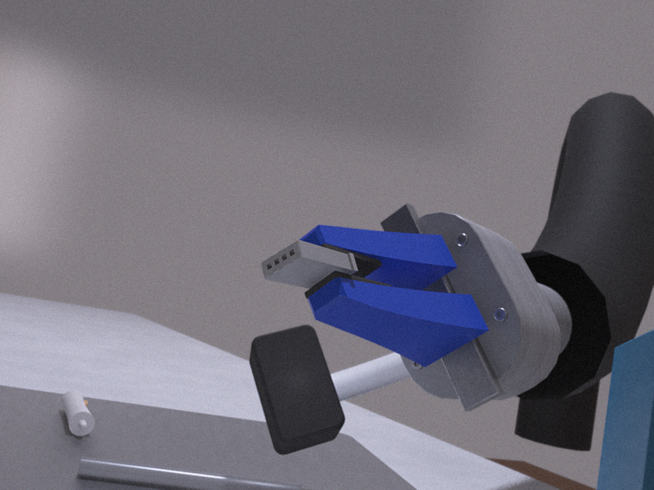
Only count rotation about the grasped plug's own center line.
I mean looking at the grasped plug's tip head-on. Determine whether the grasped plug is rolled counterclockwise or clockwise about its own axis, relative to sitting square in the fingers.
clockwise
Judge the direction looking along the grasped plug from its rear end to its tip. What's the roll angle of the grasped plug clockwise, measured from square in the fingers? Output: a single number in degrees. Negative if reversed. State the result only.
-7
